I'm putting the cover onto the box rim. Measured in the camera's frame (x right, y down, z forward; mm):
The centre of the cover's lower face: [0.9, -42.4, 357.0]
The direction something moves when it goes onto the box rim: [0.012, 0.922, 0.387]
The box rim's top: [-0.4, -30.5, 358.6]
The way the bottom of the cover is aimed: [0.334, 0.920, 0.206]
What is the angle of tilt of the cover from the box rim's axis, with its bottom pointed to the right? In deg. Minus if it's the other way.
19
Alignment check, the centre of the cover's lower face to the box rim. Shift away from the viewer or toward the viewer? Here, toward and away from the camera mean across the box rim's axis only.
Toward
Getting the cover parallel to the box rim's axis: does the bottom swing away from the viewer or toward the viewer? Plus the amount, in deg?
Away, 10°
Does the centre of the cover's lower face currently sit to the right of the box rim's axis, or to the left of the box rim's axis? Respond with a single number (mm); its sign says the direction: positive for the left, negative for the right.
-1.4
